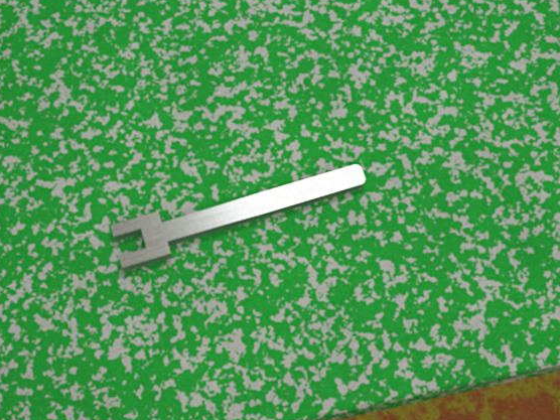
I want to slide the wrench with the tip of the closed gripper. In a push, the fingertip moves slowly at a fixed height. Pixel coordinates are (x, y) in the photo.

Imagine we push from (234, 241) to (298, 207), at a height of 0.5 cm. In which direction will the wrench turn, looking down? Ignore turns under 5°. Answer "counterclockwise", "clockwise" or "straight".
straight
